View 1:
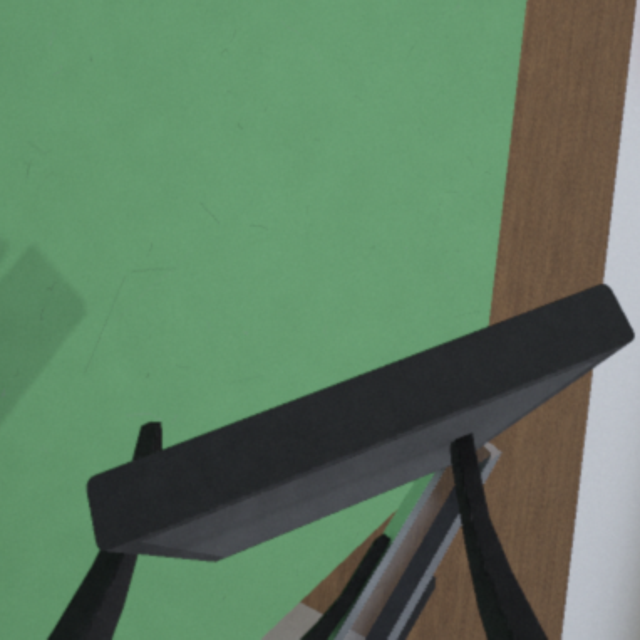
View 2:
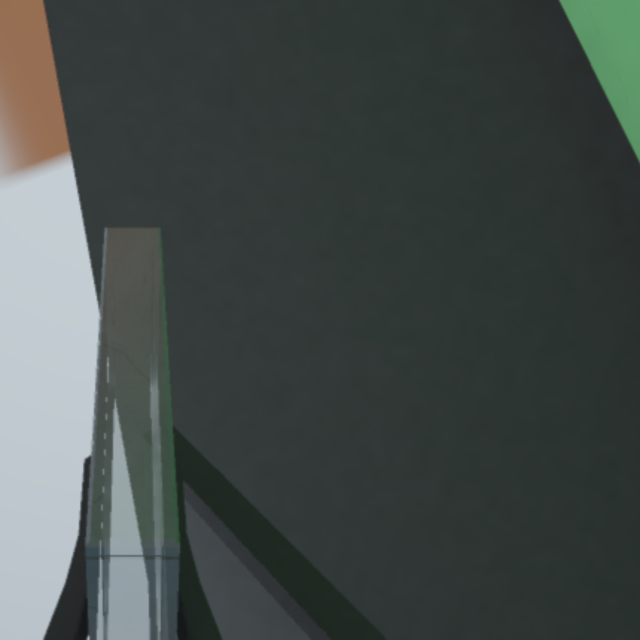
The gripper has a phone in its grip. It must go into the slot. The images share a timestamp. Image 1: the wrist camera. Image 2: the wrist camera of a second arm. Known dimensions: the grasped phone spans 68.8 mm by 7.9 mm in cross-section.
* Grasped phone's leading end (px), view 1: [337, 493]
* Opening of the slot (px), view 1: [411, 561]
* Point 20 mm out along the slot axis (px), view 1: [427, 553]
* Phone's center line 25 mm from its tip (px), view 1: [340, 485]
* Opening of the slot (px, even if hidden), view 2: [132, 516]
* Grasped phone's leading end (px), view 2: [254, 530]
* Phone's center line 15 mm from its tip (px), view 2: [252, 586]
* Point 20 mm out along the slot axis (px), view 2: [132, 582]
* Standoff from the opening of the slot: 3.8 mm
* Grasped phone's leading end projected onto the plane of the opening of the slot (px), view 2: [255, 517]
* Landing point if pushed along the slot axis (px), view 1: [335, 495]

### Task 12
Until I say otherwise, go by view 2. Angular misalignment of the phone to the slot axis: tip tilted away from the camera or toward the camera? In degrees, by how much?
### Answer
Away, 5.7 degrees

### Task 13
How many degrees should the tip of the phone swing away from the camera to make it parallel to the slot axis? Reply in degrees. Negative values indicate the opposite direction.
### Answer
-5.7

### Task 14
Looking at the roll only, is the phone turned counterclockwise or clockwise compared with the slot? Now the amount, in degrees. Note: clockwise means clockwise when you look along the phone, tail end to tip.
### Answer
Clockwise, 33.2 degrees

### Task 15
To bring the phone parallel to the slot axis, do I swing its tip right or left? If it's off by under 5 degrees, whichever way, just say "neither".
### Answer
neither

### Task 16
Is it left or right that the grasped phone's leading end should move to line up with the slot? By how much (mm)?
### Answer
Left, 24.0 mm

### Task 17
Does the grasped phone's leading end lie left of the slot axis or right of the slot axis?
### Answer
Right

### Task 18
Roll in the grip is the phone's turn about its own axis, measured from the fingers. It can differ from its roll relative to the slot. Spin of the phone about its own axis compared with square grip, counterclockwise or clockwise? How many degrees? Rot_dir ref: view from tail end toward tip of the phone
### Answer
Counterclockwise, 20.5 degrees

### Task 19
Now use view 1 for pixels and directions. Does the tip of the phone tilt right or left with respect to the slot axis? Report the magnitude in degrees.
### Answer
Right, 5.0 degrees
